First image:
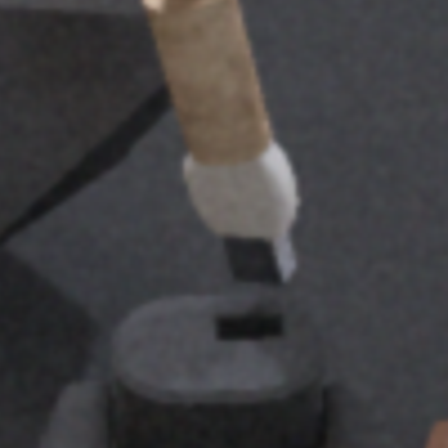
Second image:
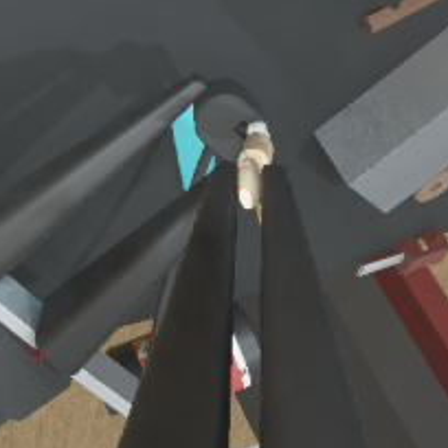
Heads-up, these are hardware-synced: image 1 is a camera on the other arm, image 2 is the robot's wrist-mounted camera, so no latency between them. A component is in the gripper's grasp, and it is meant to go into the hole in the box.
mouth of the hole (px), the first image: x=249, y=325
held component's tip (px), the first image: x=265, y=274
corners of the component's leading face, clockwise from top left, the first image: x=246, y=262, x=296, y=267, x=284, y=286, x=234, y=281
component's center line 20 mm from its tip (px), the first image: x=224, y=124
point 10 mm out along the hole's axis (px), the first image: x=250, y=252
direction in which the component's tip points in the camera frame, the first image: [0.23, 0.80, 0.55]
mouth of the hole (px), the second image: x=246, y=133
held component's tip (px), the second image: x=262, y=132
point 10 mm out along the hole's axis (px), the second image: x=248, y=146
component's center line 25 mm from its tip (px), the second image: x=256, y=155
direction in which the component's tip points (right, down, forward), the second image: [0.08, -0.15, 0.99]
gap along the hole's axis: 3.8 mm
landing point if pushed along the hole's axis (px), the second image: x=261, y=127
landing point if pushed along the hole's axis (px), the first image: x=264, y=300
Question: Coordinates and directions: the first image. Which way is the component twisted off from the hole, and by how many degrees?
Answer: Clockwise, 28.0°
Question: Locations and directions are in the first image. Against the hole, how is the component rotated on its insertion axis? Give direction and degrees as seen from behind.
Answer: Clockwise 28.0°
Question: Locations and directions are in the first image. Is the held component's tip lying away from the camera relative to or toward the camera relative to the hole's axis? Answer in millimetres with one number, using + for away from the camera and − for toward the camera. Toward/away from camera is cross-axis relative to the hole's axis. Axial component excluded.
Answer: 4.4
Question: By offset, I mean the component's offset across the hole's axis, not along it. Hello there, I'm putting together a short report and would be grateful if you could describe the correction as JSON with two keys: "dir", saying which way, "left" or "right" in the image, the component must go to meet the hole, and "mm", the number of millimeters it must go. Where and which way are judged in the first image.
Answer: {"dir": "left", "mm": 1.6}
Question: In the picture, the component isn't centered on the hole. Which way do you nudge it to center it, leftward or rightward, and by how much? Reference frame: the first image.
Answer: Leftward, 1.6 mm
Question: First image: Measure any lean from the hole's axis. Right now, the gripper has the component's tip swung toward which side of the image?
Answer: Right
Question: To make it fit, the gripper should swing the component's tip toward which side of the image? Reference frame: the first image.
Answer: Left
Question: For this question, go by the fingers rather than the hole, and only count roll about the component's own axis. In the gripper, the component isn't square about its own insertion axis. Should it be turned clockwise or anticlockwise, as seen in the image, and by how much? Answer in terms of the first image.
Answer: clockwise, 17.2°
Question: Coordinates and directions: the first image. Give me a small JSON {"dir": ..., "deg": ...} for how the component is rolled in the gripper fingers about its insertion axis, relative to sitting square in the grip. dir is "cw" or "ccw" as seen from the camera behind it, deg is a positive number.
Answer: {"dir": "ccw", "deg": 17.2}
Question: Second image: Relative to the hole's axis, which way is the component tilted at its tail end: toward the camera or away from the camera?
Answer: toward
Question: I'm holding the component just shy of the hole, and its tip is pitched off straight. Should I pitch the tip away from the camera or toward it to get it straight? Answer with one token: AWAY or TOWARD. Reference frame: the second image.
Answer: TOWARD
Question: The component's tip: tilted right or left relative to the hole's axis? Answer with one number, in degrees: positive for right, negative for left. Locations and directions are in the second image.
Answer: 6.6
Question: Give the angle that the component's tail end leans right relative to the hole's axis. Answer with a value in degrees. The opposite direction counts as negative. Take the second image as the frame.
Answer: -6.6
